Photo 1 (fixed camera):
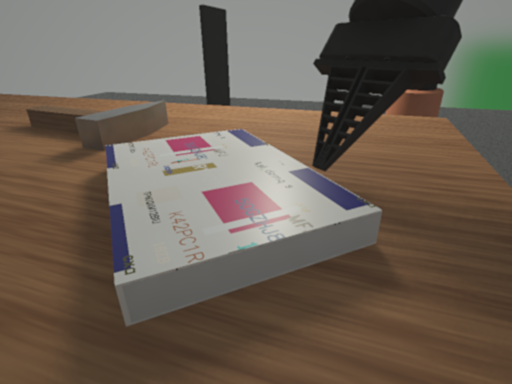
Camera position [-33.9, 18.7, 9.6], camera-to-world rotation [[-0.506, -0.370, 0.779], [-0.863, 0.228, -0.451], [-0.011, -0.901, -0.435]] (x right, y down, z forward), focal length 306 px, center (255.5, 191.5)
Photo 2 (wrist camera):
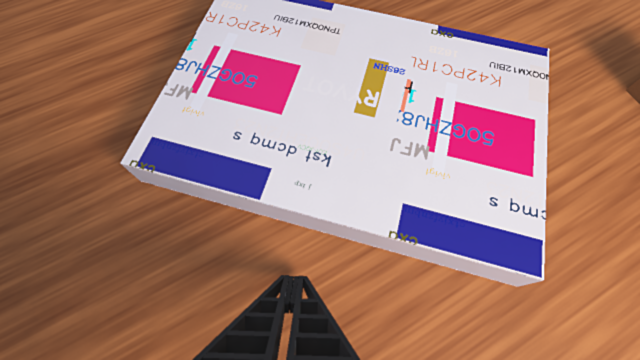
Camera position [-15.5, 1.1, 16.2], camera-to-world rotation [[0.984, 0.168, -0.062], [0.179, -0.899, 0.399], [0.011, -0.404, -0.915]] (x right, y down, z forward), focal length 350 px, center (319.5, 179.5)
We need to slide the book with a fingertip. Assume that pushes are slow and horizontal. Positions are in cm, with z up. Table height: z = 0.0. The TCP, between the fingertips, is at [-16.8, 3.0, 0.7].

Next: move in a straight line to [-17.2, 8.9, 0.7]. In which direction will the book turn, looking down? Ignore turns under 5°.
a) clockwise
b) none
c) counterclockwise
a

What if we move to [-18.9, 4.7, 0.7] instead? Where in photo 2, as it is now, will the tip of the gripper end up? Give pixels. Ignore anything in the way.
[258, 233]

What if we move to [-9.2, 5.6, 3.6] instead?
[506, 237]

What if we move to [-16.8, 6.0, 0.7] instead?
[307, 215]
